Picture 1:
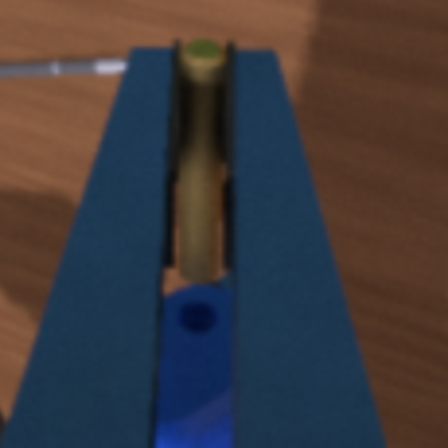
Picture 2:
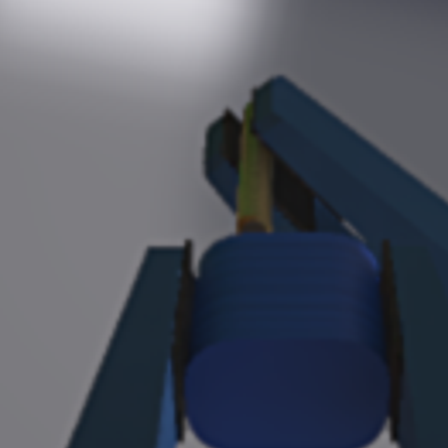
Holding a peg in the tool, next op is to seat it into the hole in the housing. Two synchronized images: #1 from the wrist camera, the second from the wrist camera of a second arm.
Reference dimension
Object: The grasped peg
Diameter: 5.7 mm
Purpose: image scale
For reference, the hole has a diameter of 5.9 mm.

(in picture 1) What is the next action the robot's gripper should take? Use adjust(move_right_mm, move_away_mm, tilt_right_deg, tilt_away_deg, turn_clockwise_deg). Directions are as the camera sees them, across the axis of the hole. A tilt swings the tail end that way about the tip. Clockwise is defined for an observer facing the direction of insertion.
adjust(0.0, 0.0, 0, 0, 0)
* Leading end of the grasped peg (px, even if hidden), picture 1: [198, 273]
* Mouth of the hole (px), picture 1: [197, 316]
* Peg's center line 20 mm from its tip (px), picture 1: [201, 163]
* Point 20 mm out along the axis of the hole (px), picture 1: [200, 212]
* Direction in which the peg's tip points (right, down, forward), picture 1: [-0.01, 0.84, 0.54]
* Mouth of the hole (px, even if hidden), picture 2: [252, 265]
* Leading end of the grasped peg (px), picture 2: [253, 232]
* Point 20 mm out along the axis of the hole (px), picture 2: [255, 191]
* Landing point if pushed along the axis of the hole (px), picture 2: [252, 265]
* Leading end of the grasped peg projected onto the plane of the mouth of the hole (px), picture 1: [197, 316]
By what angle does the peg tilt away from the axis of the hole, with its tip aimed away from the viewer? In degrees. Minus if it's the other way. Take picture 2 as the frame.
0.0
